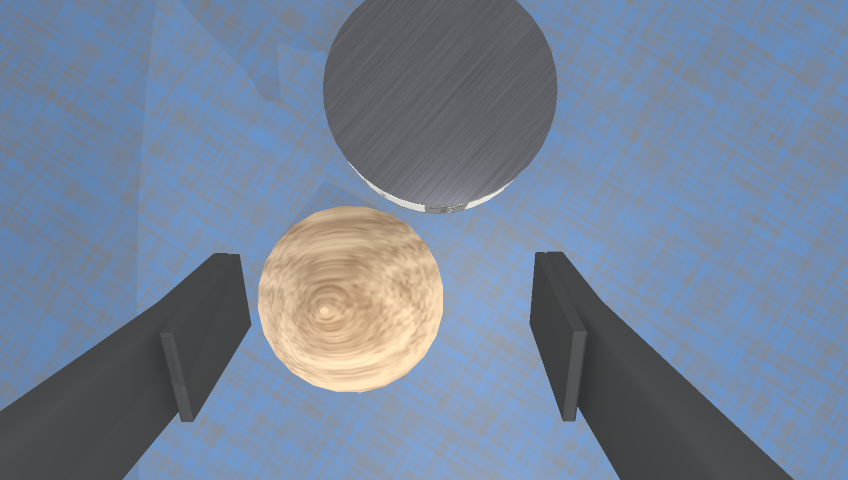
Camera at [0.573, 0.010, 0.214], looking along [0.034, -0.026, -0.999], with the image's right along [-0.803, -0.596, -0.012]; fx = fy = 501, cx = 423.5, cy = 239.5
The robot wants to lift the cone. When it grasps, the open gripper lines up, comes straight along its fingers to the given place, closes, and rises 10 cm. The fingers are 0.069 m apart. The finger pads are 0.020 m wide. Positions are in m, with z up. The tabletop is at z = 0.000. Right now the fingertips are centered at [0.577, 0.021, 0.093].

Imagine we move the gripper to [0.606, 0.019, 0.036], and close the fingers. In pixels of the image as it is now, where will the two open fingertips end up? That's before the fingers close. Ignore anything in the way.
[246, 226] and [438, 225]

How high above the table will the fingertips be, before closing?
0.036 m

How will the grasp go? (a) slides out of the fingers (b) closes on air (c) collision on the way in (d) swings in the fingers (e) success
b

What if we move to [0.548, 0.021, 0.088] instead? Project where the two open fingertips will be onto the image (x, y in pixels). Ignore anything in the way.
[346, 360] and [624, 359]

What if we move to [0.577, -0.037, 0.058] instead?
[398, 135] and [618, 133]
